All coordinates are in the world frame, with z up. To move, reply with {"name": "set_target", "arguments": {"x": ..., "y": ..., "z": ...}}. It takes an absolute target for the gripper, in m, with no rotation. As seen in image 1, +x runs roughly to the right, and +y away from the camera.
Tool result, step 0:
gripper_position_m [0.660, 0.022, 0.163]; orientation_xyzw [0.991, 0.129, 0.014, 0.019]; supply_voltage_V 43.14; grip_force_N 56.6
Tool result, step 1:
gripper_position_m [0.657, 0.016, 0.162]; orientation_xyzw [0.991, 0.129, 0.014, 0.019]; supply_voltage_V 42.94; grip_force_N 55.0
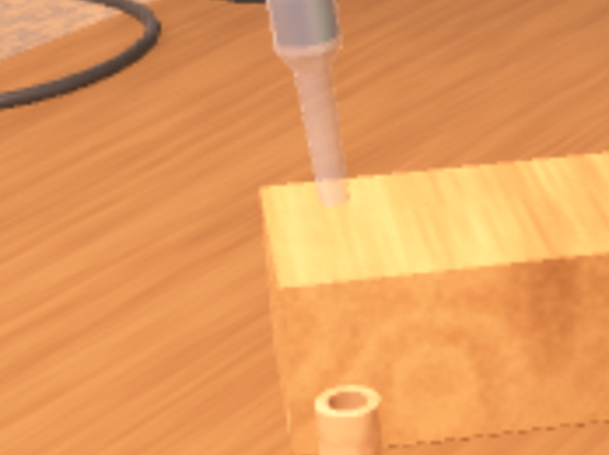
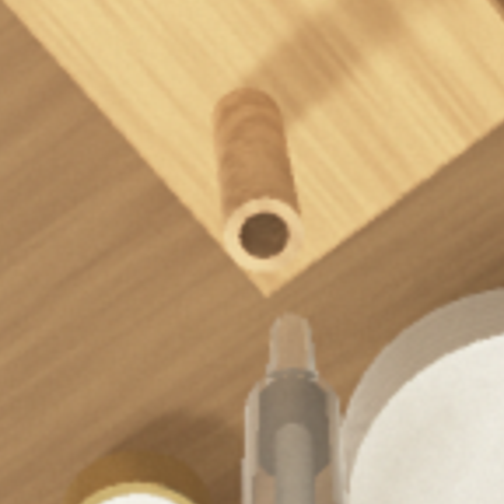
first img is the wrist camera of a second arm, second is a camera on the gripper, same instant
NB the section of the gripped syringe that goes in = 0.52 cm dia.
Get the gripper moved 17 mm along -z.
{"name": "set_target", "arguments": {"x": 0.657, "y": 0.016, "z": 0.145}}
